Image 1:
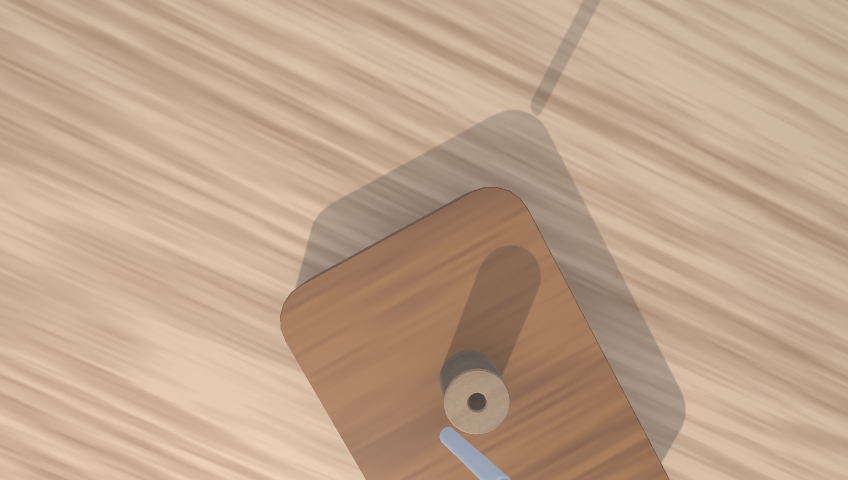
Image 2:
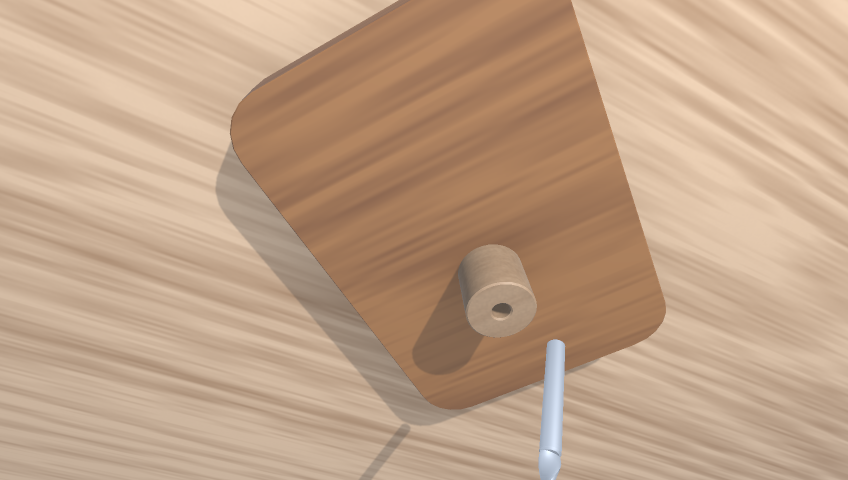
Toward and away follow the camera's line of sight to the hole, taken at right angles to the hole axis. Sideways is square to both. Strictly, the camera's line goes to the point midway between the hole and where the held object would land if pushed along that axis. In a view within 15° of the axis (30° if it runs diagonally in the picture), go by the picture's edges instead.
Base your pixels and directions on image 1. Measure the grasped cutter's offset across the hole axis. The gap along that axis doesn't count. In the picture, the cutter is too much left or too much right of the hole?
Too much left
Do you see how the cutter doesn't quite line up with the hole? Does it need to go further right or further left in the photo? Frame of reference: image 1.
It needs to go further right.
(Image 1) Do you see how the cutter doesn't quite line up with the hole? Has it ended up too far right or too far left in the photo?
It's ended up too far left.
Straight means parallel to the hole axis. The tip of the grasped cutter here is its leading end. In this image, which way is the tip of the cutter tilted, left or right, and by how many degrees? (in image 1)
Left, 18.0 degrees
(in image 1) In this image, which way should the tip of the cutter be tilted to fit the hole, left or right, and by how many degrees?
Right, 18.0 degrees
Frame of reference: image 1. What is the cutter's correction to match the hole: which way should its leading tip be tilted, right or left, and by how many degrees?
Right, 18.0 degrees
